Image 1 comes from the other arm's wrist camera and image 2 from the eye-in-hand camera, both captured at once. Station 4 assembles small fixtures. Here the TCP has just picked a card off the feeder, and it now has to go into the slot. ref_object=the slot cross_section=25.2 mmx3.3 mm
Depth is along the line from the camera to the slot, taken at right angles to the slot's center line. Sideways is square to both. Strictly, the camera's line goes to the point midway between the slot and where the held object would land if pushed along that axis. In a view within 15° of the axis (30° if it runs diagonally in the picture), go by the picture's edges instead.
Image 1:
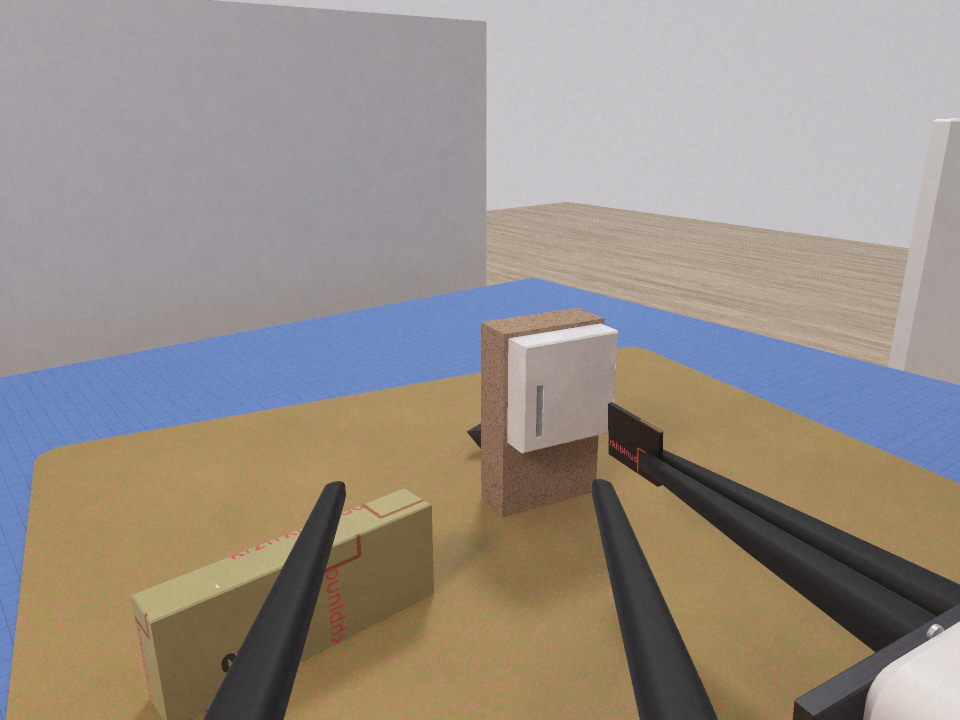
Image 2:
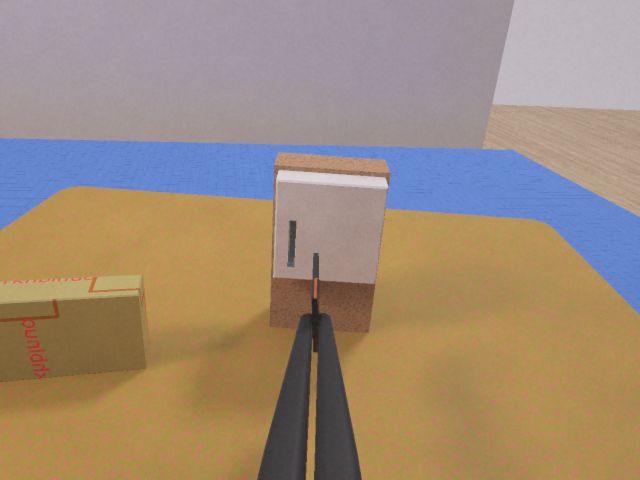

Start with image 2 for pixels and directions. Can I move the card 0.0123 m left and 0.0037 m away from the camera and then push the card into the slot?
No. Turn the card 5 degrees clockwise, as seen from its rear end. Then make that move, and guide it straight in.
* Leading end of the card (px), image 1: (609, 428)
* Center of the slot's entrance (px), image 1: (539, 411)
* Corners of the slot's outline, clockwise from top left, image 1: (537, 386), (543, 385), (542, 436), (536, 437)
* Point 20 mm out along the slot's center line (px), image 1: (564, 427)
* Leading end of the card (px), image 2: (316, 278)
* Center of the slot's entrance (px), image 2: (291, 244)
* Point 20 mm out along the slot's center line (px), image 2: (288, 265)
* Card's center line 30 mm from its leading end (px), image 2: (315, 322)
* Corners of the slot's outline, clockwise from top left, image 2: (289, 220), (296, 221), (294, 268), (287, 267)
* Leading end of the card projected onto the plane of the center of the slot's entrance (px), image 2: (318, 240)
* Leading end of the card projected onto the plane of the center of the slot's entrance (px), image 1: (562, 400)
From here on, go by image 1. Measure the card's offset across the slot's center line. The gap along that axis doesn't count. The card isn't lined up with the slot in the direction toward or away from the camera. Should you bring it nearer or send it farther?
Nearer
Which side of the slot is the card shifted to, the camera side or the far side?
The far side, 7.9 mm.
